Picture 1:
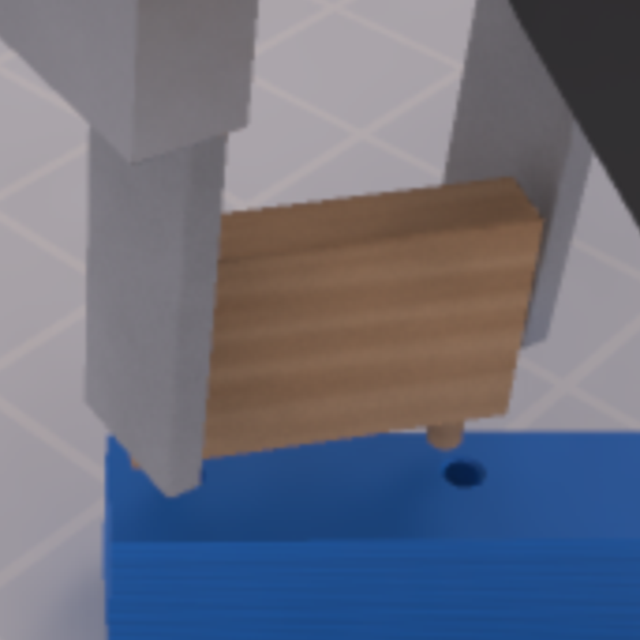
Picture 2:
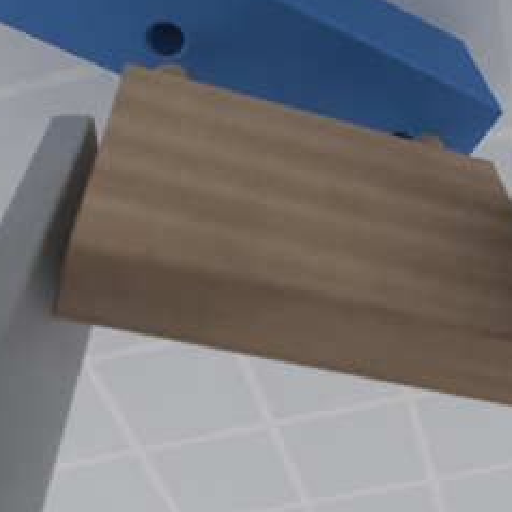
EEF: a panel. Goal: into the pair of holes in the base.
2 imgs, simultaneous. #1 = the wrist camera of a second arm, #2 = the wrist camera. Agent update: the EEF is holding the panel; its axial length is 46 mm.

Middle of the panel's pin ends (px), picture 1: [308, 460]
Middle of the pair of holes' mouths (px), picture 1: [323, 472]
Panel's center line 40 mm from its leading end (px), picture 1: [327, 258]
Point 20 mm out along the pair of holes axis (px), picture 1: [337, 380]
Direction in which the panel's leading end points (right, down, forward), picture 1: [0.01, 0.75, 0.66]
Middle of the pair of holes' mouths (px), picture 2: [287, 97]
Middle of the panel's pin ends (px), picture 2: [302, 112]
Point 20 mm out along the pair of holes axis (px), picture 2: [291, 165]
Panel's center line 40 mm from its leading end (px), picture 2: [323, 293]
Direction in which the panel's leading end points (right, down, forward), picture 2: [-0.04, -0.51, 0.86]
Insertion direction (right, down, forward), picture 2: [-0.03, -0.48, 0.88]
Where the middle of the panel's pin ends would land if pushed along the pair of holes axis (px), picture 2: [301, 103]
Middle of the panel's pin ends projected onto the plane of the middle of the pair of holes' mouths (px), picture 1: [306, 473]
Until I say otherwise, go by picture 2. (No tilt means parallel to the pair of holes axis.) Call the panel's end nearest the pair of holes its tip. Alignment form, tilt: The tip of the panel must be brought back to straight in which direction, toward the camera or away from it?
The tip must be brought back 2° away from the camera.
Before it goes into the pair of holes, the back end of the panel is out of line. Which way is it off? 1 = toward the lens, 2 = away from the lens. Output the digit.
2
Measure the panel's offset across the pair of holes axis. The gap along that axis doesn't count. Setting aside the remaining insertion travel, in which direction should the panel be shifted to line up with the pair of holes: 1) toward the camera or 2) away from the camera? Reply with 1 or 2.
1
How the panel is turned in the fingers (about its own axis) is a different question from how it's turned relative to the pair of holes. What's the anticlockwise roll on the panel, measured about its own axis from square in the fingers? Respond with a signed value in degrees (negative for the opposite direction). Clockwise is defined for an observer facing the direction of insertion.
-19
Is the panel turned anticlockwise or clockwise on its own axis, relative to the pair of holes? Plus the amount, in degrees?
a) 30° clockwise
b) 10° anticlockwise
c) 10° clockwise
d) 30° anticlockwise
b
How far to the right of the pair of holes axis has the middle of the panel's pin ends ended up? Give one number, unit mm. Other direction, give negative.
2.3
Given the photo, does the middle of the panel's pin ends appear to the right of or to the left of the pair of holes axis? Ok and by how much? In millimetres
Right, 2.3 mm
